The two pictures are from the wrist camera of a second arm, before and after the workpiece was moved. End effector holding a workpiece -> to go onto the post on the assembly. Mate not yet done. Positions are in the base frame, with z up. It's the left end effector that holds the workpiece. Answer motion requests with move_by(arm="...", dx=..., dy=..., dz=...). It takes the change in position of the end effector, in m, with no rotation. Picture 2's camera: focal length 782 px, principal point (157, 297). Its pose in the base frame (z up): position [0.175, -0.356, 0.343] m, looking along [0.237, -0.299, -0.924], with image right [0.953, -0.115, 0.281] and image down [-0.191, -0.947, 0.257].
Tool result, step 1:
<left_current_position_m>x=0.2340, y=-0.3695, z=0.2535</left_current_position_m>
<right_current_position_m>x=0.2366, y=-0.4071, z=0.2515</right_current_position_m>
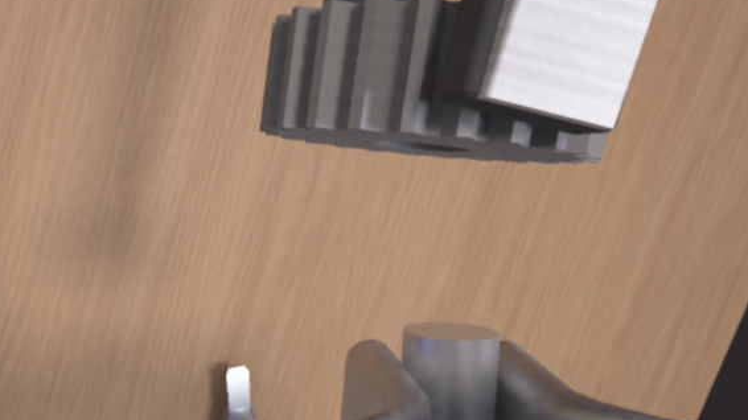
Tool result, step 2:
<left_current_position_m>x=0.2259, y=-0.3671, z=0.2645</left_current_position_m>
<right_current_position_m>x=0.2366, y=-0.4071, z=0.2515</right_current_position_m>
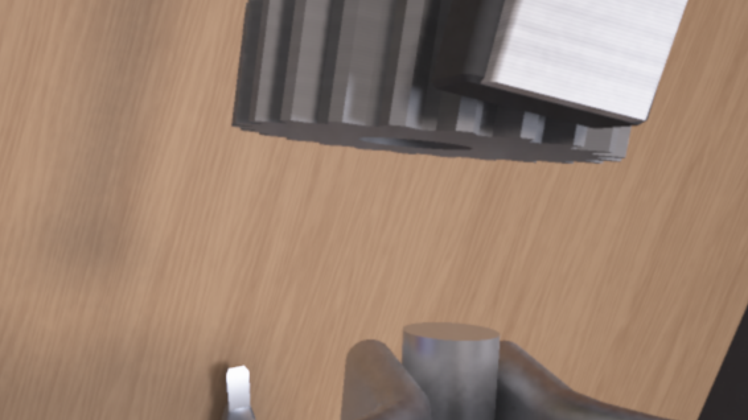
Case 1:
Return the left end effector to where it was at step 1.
move_by(arm="left", dx=0.0081, dy=-0.0024, dz=-0.0110)
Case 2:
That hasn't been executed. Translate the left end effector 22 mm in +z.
move_by(arm="left", dx=0.0000, dy=0.0000, dz=0.0220)
